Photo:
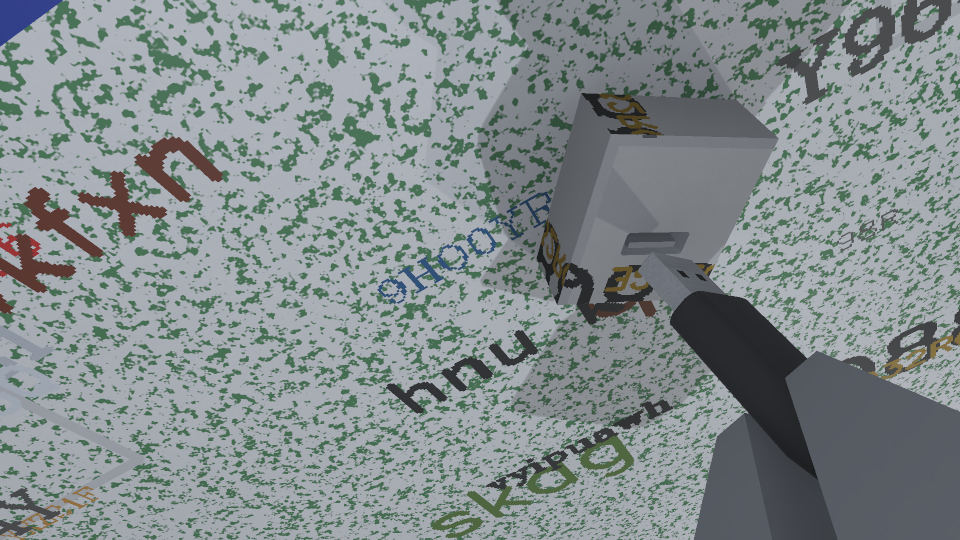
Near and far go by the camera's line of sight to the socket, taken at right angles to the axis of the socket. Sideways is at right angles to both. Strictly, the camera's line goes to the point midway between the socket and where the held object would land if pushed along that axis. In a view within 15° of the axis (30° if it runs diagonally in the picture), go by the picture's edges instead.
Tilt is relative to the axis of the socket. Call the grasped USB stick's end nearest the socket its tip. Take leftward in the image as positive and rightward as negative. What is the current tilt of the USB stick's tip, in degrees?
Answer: 9°
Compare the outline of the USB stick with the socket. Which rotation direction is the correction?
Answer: Counterclockwise
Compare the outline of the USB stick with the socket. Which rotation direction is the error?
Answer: Clockwise
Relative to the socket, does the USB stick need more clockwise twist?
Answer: No.
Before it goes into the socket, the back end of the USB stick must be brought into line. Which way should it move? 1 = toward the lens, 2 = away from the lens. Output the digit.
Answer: 1
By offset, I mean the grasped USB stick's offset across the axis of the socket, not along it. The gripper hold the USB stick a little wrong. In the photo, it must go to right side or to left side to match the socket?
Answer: Right side
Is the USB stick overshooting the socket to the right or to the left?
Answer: left
